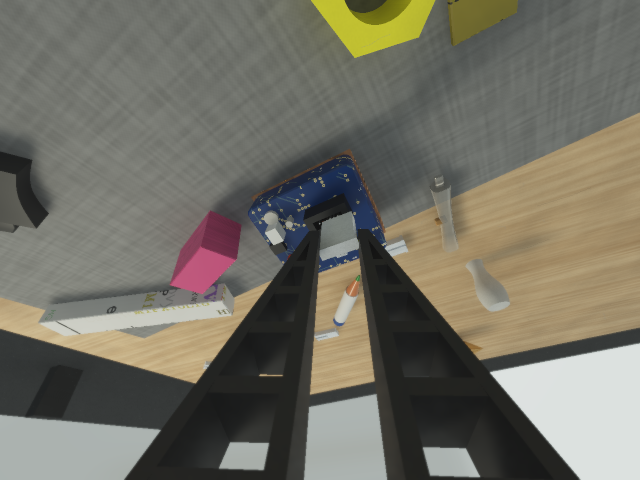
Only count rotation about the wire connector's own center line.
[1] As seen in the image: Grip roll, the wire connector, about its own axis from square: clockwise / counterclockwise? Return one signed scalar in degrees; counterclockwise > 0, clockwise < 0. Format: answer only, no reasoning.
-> 21
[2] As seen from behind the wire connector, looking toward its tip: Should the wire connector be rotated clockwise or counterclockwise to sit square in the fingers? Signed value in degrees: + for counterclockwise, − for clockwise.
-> -21
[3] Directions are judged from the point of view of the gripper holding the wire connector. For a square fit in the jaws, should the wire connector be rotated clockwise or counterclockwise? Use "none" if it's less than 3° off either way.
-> Clockwise
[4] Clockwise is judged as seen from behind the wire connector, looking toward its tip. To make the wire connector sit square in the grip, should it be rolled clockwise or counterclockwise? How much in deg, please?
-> Clockwise, 21°
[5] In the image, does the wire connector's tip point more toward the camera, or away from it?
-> Away
